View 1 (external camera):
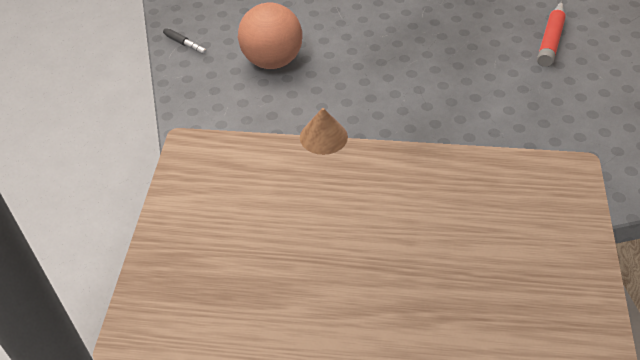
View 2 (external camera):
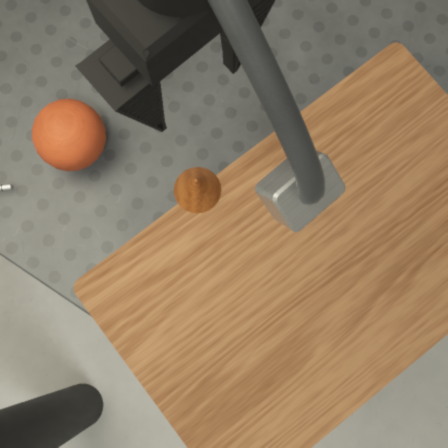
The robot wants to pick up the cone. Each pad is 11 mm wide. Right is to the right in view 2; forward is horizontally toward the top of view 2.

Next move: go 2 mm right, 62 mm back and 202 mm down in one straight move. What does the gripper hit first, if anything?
Nothing
